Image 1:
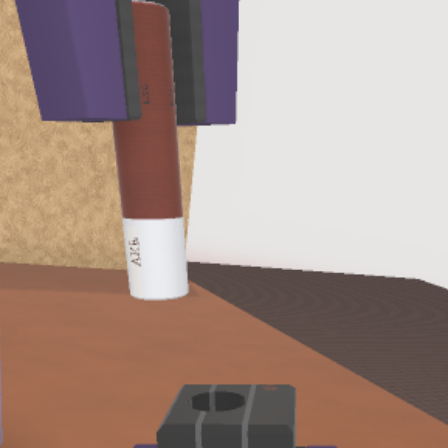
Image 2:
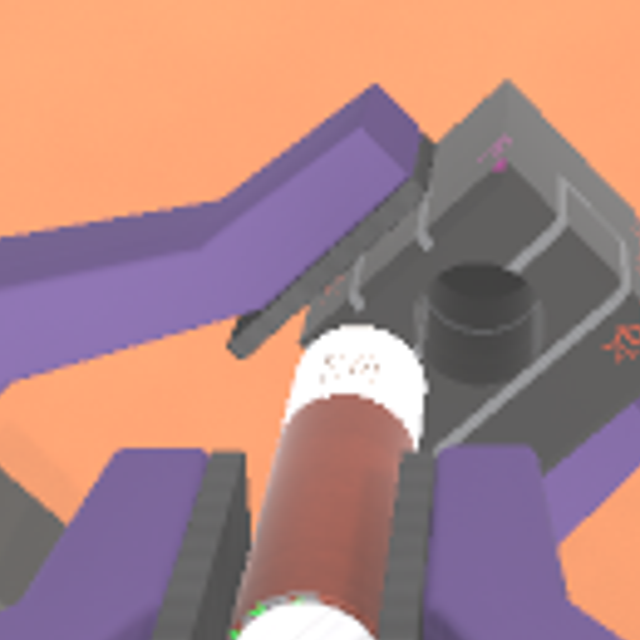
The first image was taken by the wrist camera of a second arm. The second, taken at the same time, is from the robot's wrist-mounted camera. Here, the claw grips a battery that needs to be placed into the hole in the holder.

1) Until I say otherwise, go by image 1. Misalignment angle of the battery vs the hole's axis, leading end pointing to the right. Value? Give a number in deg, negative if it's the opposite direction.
0
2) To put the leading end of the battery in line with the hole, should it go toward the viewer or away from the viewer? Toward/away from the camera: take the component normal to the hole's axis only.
Away
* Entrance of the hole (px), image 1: (217, 401)
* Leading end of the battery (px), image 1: (159, 294)
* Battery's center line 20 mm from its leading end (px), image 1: (149, 176)
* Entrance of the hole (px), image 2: (478, 324)
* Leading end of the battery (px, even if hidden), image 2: (360, 384)
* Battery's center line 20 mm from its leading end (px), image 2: (339, 495)
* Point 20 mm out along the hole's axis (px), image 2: (472, 415)
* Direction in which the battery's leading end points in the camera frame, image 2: [0.00, -0.45, 0.89]
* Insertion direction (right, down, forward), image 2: [0.00, -0.45, 0.89]
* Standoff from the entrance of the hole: 22.1 mm
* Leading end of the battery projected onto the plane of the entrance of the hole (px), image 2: (378, 286)
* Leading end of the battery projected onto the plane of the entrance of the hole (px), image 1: (169, 407)
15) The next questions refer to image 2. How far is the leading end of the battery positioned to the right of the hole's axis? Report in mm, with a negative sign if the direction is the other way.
-9.5
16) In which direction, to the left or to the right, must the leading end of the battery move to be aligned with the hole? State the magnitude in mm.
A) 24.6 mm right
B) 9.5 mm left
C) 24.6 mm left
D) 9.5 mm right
D
